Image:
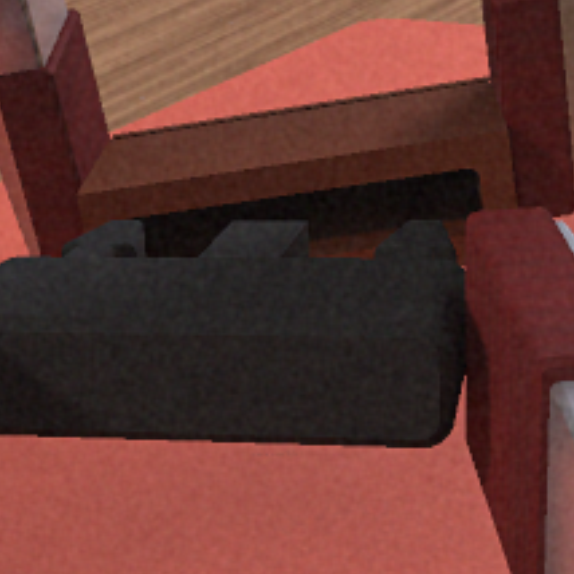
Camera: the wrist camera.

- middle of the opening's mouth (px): [298, 226]

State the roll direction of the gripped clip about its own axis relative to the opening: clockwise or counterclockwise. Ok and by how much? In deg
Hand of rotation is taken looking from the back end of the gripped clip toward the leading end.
7° clockwise

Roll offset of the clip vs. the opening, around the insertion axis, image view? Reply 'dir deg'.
cw 7
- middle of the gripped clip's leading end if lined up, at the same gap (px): [295, 250]

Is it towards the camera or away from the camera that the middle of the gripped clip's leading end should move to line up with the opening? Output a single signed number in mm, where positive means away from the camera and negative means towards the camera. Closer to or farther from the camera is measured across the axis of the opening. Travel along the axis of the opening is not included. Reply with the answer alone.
-1
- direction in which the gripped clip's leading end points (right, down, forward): [0.21, -0.25, 0.94]
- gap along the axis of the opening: 8 mm
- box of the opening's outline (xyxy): [113, 166, 487, 283]
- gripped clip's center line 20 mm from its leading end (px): [230, 305]

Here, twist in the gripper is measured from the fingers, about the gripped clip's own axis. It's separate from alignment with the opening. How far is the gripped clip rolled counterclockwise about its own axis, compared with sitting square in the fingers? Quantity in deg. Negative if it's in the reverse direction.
-1

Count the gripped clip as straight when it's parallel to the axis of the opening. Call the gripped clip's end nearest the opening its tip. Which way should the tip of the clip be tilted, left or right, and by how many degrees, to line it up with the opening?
Left, 8 degrees
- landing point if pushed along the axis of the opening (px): [277, 228]
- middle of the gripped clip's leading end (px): [273, 252]

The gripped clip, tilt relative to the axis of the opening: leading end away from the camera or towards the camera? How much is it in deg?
4° away

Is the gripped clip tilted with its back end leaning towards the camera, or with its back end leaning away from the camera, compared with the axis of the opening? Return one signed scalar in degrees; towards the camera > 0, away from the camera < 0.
4
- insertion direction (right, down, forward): [0.08, -0.35, 0.94]
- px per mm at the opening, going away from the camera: 9.2
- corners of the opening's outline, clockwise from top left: [113, 220], [478, 166], [487, 232], [127, 283]
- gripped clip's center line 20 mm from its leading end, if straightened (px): [260, 327]
